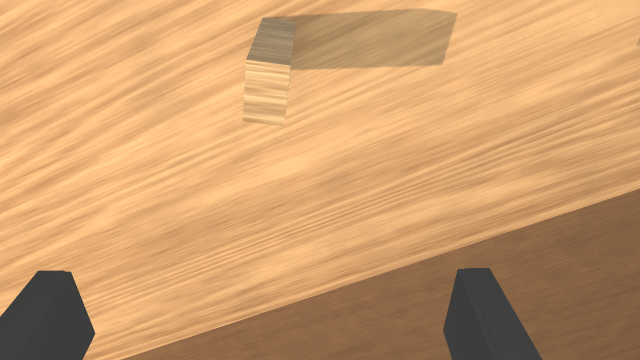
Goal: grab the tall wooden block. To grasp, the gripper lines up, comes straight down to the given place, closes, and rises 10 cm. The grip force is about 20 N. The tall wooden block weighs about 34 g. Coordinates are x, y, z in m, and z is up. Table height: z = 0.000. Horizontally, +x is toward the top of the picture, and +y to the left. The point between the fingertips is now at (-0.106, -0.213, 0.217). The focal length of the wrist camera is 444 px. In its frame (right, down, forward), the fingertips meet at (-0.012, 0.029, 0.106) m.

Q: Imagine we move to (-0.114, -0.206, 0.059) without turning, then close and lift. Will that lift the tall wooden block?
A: Yes

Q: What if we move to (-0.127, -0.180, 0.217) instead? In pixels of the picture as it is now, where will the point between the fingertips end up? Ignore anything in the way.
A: (149, 358)

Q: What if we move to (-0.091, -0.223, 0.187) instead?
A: (312, 182)

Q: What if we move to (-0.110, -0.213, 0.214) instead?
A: (270, 304)

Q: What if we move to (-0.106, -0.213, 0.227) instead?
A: (264, 339)
